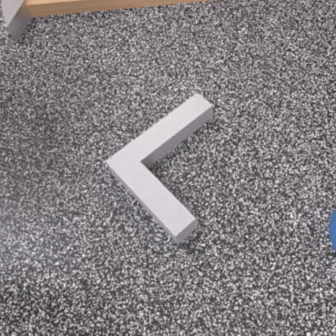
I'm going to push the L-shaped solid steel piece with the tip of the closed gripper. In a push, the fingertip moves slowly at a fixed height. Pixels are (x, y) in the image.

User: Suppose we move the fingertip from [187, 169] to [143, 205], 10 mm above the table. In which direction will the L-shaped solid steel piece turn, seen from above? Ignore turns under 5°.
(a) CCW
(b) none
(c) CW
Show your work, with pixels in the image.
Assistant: In the image, it goes mostly left.
The center of mass is at [161, 162].
The push's line passes below the center of mass.
Pushing left, below the center of mass, turns it clockwise.
Answer: c
